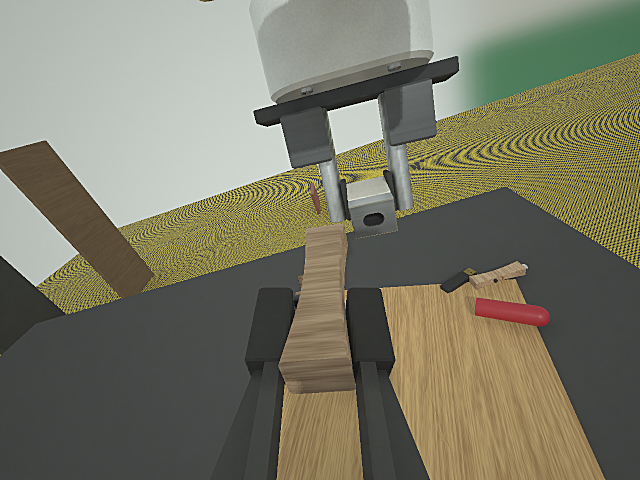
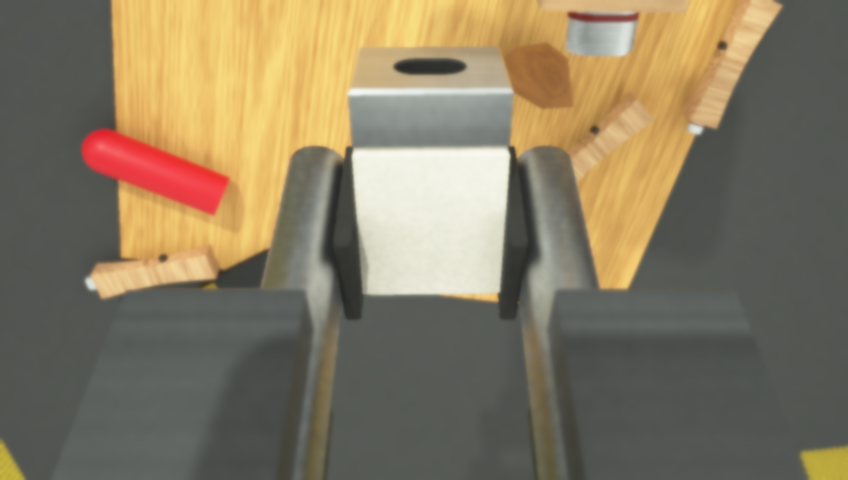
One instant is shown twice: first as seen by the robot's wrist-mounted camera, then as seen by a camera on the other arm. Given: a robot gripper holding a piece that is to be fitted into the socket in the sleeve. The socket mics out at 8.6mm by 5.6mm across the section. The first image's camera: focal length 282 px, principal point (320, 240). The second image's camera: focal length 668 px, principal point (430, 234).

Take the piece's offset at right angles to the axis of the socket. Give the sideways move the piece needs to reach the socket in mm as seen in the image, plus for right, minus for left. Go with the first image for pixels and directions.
+20.5 mm

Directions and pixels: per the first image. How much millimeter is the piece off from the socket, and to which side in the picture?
20.5 mm to the left

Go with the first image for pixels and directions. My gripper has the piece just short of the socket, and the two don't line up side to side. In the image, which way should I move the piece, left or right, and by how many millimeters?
Right, 20.5 mm

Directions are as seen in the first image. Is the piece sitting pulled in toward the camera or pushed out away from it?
Pushed out away from the camera, 2.5 mm.

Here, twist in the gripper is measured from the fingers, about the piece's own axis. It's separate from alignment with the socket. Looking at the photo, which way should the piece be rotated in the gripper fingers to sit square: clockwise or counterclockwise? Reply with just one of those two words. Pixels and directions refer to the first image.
clockwise
